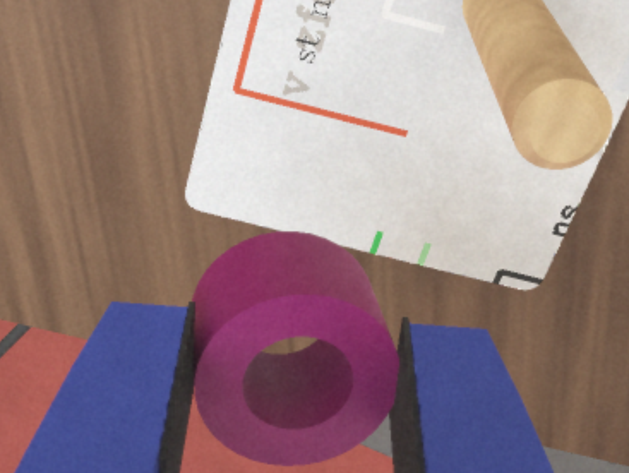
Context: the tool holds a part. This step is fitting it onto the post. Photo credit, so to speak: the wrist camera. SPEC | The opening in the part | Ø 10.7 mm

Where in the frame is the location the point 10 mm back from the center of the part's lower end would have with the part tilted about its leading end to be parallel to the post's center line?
(278, 369)
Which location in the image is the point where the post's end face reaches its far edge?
(567, 162)
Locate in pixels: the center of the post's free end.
(564, 131)
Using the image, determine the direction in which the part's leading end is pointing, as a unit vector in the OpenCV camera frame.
[-0.09, -0.45, 0.89]
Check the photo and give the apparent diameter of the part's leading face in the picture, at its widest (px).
184
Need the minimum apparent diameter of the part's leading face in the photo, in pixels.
156
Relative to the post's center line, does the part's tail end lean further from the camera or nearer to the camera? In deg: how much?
1° nearer
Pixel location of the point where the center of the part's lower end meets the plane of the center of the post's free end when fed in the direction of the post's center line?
(283, 293)
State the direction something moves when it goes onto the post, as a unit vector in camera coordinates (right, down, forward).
[0.06, -0.50, 0.86]
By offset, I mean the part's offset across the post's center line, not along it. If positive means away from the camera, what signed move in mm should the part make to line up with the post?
-13.6 mm
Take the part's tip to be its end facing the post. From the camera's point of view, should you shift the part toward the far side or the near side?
The near side
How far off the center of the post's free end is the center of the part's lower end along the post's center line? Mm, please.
3.6 mm
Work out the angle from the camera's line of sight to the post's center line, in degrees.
27
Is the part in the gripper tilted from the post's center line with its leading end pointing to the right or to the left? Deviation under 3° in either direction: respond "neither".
Left
